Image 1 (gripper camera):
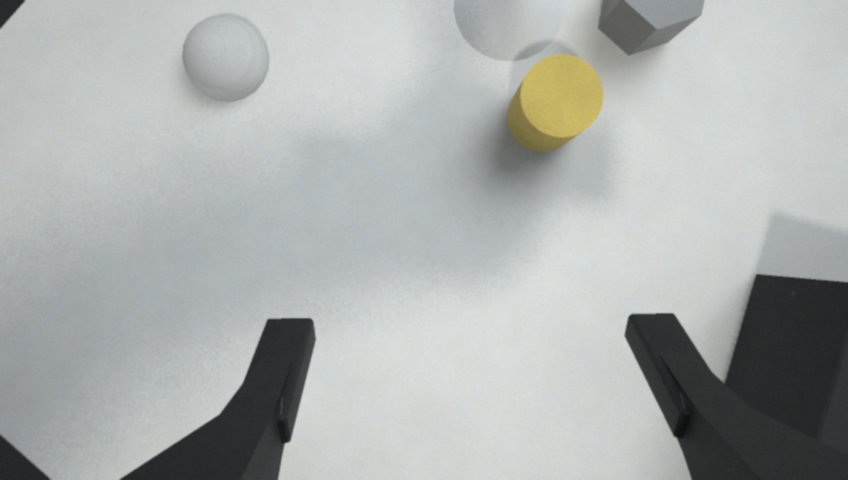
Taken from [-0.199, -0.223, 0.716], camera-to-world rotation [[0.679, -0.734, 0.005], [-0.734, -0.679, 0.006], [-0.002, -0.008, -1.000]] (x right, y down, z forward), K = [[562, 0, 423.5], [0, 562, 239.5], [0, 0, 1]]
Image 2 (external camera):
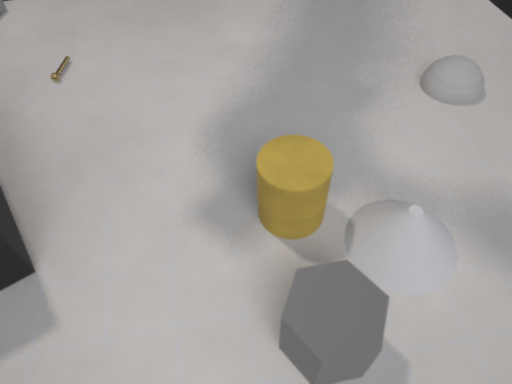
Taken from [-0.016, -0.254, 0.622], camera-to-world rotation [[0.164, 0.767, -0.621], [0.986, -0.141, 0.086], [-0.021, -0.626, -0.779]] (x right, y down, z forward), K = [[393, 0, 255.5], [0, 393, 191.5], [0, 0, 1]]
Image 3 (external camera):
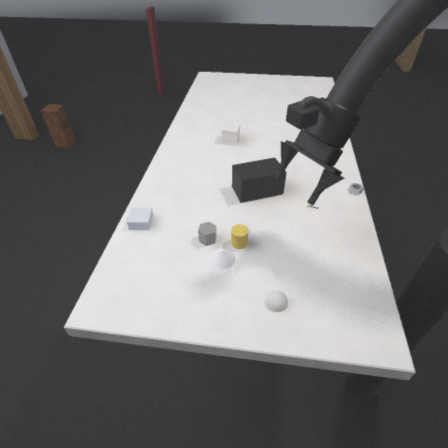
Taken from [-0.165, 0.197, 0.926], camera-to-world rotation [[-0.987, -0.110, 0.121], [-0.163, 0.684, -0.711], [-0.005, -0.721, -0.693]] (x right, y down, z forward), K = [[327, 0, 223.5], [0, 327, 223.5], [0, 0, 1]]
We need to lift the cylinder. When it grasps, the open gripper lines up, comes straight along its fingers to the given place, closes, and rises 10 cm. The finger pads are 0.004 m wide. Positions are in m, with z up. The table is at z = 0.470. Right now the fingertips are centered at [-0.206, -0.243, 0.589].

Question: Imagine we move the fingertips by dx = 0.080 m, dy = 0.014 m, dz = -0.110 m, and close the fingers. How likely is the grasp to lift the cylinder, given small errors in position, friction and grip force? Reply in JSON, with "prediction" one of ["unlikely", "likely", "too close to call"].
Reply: {"prediction": "likely"}
